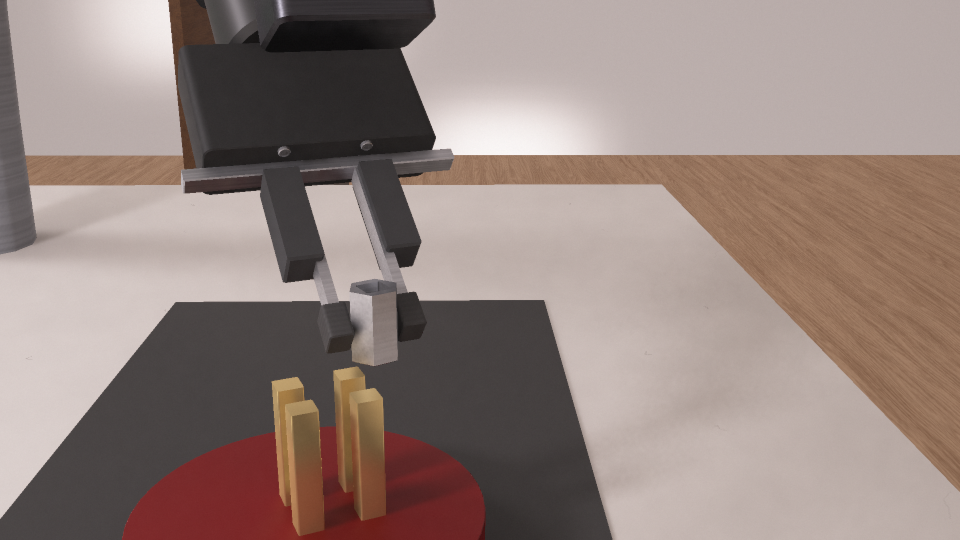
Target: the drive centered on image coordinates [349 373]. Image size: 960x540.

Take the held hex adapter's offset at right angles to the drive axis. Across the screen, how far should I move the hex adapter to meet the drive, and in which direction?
9.9 mm to the left
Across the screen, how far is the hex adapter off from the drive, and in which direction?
9.9 mm to the right
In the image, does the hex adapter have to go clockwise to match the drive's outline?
Yes.
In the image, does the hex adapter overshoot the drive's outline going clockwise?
No.
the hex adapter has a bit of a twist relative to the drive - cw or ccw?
ccw
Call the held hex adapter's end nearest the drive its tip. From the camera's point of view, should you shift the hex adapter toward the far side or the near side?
The near side
